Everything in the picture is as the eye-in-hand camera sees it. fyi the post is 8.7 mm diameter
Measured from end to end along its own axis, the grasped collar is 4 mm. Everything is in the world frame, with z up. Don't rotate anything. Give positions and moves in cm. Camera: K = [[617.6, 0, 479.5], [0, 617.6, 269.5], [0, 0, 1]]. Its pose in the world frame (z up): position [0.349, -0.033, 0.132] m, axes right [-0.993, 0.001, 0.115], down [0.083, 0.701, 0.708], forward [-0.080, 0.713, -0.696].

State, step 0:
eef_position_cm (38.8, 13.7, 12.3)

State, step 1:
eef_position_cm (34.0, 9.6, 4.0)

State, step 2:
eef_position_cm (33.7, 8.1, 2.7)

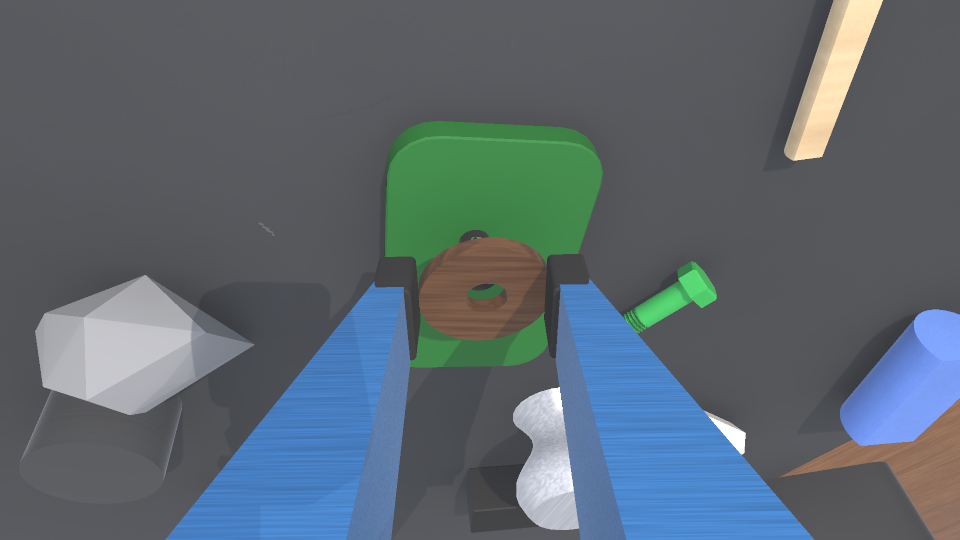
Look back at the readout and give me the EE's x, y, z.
(33.7, 8.1, 2.7)
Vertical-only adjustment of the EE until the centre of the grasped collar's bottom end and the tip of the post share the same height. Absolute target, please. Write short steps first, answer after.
Now at (33.7, 8.1, 2.7)
Move by (0.0, 0.0, -0.2)
x: 33.7 + 0.0 = 33.7
y: 8.1 + 0.0 = 8.1
z: 2.7 - 0.2 = 2.5
=> (33.7, 8.1, 2.5)
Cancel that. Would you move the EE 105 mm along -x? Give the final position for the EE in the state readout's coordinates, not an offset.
(23.2, 8.1, 2.7)
